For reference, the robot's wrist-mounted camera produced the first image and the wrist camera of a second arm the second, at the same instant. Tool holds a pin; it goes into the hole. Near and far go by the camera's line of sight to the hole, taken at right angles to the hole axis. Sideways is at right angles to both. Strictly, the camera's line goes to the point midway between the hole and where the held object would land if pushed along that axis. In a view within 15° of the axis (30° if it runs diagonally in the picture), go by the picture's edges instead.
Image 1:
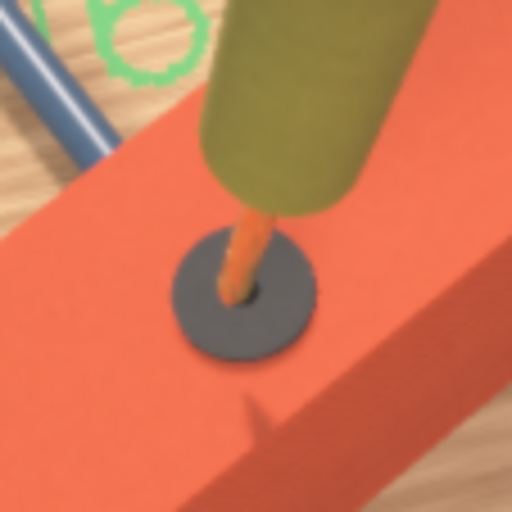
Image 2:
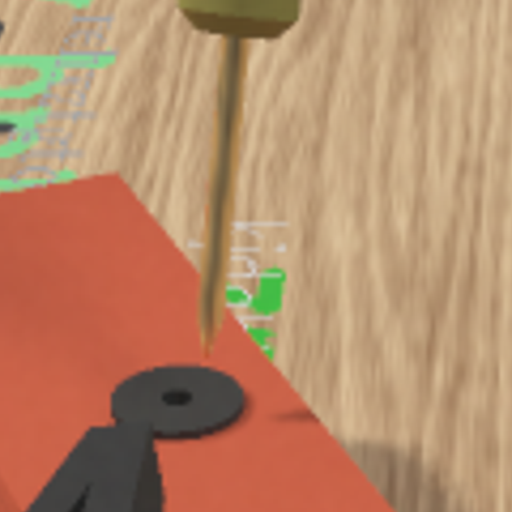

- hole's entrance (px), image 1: (243, 290)
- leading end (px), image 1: (227, 304)
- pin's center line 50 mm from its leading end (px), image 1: (322, 24)
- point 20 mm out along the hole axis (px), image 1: (186, 194)
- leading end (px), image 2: (206, 358)
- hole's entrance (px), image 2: (177, 397)
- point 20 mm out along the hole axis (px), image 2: (164, 217)
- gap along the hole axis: 5.1 mm
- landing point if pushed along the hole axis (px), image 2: (208, 402)
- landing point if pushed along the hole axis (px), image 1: (241, 324)
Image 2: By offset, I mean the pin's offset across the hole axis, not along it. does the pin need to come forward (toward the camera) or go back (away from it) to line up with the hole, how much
back, 1.4 mm
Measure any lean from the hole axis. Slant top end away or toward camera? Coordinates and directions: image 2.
toward
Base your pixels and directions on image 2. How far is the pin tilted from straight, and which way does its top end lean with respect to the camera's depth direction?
18 degrees, top end away from the camera
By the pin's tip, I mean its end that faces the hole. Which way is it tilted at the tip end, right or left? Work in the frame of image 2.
left
